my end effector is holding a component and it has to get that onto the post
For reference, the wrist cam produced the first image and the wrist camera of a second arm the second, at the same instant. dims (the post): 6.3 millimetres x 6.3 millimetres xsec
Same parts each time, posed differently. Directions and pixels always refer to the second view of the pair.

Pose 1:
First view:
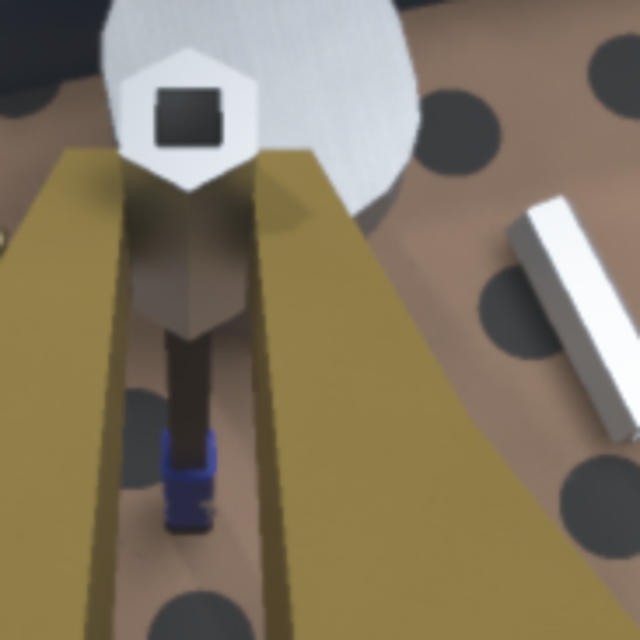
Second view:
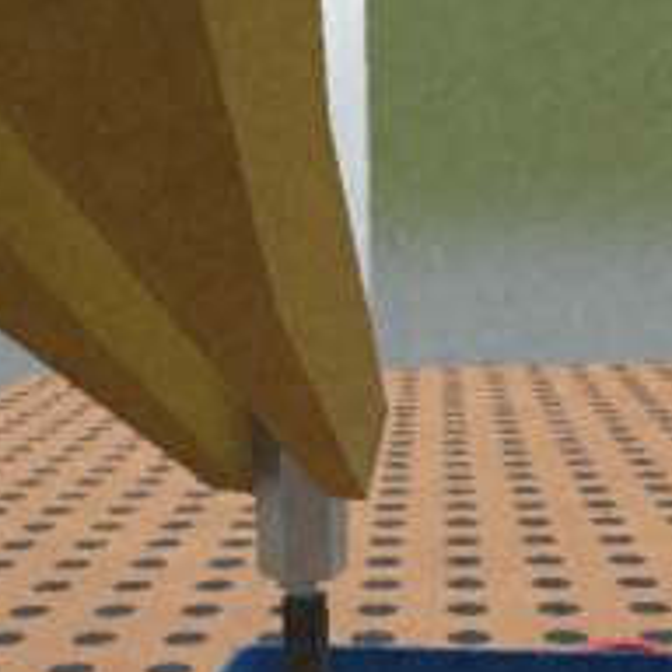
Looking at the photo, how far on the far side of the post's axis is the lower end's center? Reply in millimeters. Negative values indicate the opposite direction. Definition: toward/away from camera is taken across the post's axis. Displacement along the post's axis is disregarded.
0.1
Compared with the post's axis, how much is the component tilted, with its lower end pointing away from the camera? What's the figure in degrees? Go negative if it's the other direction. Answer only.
0
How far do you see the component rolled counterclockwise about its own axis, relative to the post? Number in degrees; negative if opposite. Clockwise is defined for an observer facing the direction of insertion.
0
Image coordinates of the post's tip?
[304, 593]
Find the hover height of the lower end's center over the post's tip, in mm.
3.7

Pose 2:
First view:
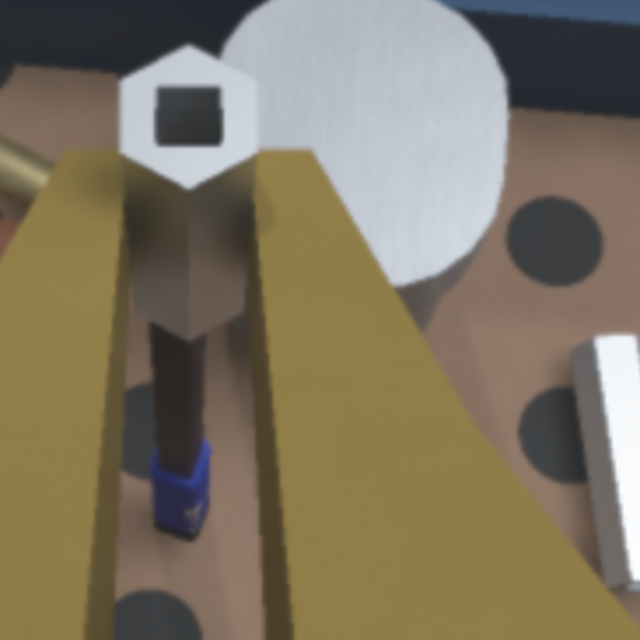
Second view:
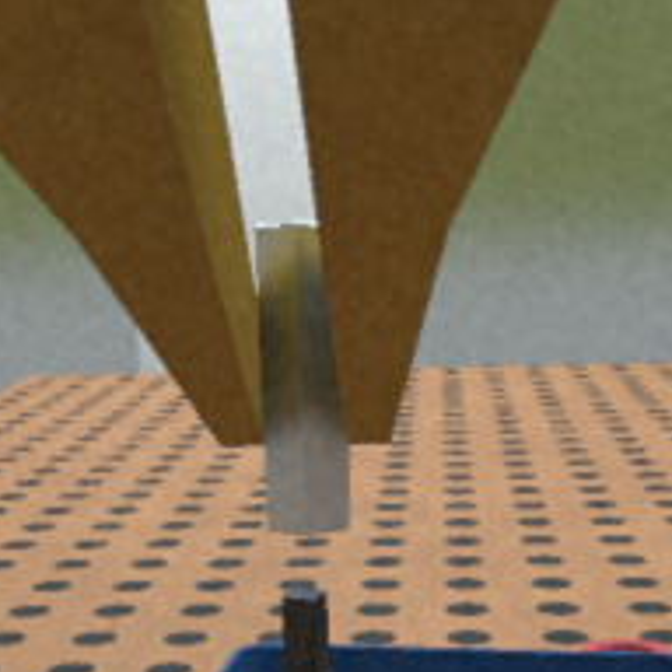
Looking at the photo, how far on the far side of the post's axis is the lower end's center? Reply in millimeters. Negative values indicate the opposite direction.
-1.6
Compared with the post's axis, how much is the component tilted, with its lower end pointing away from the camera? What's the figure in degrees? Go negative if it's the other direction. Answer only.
0
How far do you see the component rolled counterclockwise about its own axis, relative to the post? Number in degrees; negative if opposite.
19
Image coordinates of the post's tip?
[304, 593]
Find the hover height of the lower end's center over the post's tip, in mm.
12.4

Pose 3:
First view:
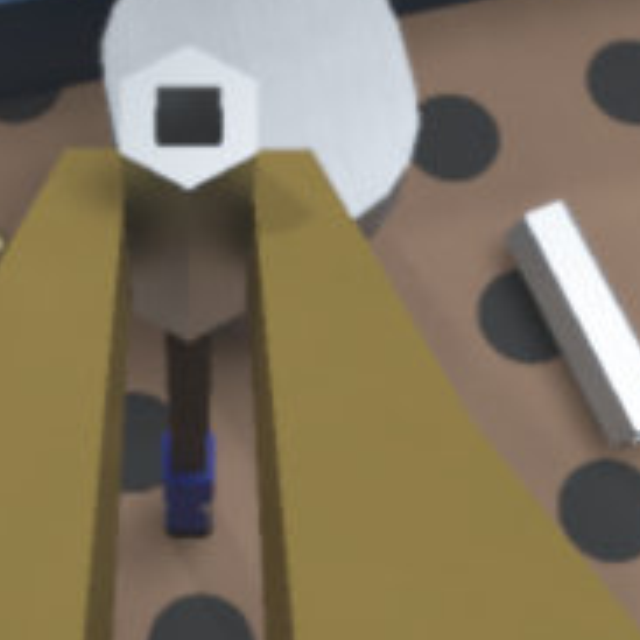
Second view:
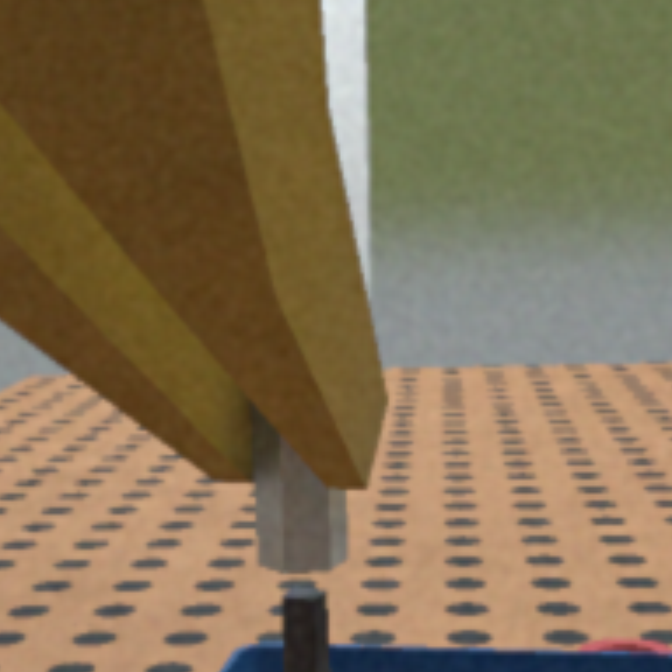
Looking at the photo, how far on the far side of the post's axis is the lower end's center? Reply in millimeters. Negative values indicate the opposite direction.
0.0
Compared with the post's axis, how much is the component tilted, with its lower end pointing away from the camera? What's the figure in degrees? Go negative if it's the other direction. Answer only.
0
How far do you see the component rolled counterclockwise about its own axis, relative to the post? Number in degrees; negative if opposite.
0
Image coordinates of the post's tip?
[304, 593]
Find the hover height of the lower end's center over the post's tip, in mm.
5.4

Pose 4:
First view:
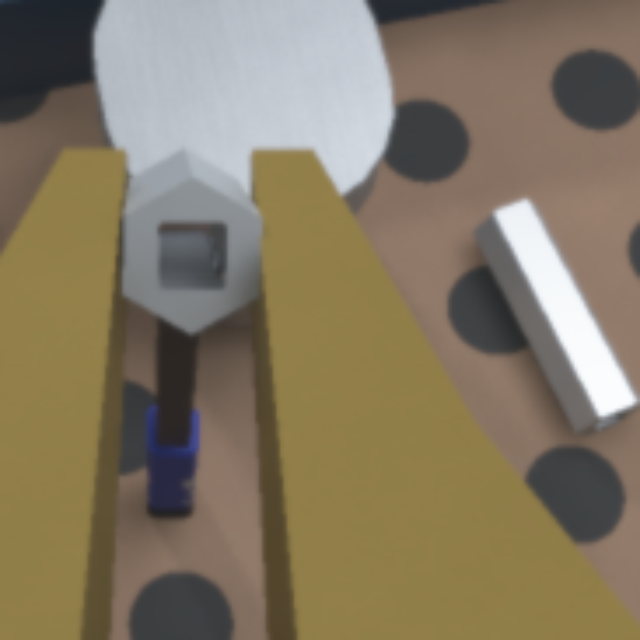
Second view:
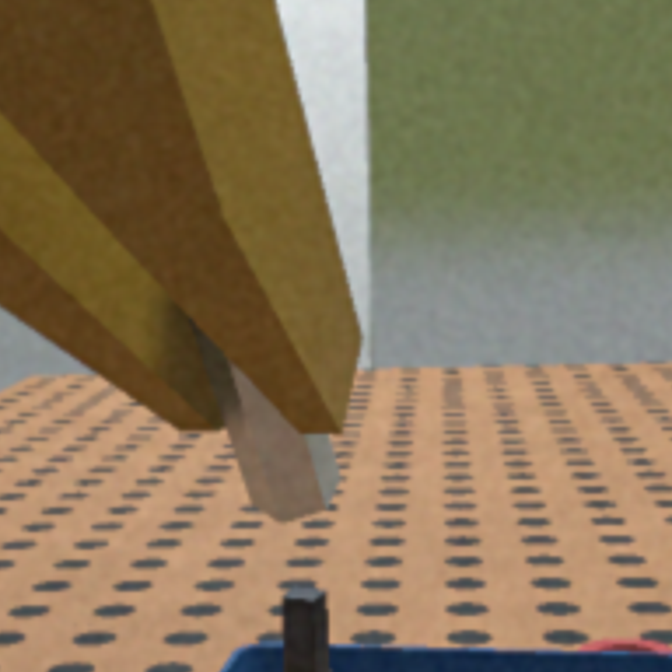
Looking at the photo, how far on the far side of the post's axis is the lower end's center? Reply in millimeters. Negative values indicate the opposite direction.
-1.5
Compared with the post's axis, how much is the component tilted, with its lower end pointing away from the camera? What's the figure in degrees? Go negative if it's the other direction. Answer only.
27
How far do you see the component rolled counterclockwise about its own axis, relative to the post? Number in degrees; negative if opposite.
0
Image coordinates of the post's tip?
[304, 593]
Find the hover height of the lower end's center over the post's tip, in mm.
17.9
